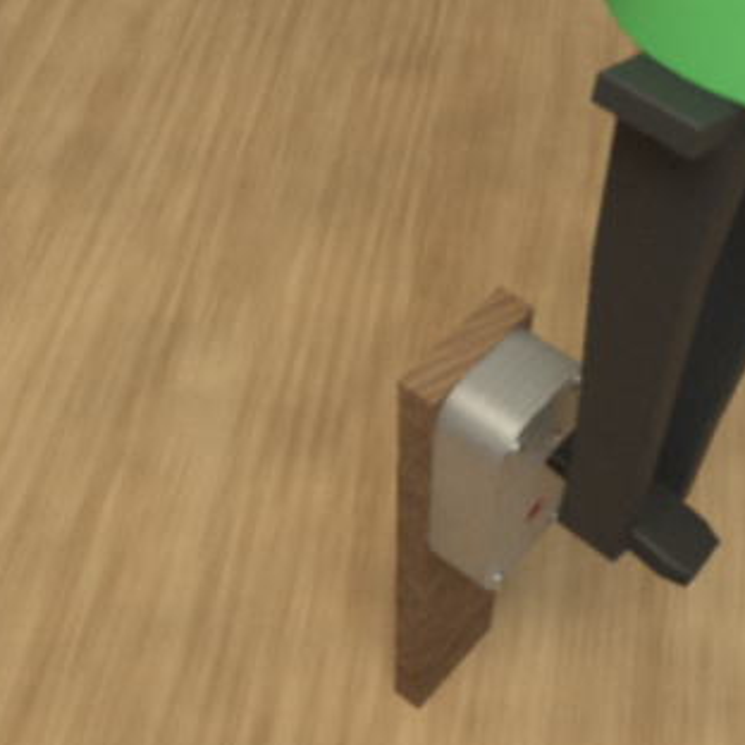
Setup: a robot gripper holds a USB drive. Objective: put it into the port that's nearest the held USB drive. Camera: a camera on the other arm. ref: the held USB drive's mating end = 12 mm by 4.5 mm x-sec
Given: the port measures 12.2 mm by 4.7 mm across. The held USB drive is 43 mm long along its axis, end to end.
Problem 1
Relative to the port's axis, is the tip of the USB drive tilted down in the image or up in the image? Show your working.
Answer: Tip at [559, 444]
30 mm back along its center line: [660, 528]
If it were straight, that would be at [667, 515]
The difference has a component of 15.1 px down in the image
At about 4.43 px/mm, that's 15.1 / 4.43 = 3.4 mm
Its back end leans asin(3.4 / 30) = 7° that way, so its tip points up in the image
Answer: Up
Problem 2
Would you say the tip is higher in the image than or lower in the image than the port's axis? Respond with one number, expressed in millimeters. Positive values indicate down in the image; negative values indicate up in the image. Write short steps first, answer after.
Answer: Tip at [559, 444], port at [544, 449]
Gap along the axis ≈ 2.7 mm
Pushed straight in, it lands at [550, 438]
Its miss has a component of 12.2 px up in the image
Scale that way ≈ 4.32 px/mm
Offset = 12.2 / 4.32 = 2.8 mm
Answer: -2.8
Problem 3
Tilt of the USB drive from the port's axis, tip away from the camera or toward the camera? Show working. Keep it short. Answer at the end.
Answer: If it were straight, the USB drive would be seen about 75° from end-on
It's seen about 86° from end-on
Its back end leans 86 - 75 = 11° away from the camera, so its tip points toward the camera
Answer: Toward
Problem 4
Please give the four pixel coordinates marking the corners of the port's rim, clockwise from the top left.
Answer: [561, 426], [559, 438], [528, 471], [530, 460]
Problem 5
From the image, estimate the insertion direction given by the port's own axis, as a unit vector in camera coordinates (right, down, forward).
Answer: [-0.80, -0.52, 0.30]
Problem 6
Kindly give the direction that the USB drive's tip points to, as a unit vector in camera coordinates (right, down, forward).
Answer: [-0.76, -0.64, 0.10]
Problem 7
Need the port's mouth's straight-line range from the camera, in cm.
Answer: 31.4 cm
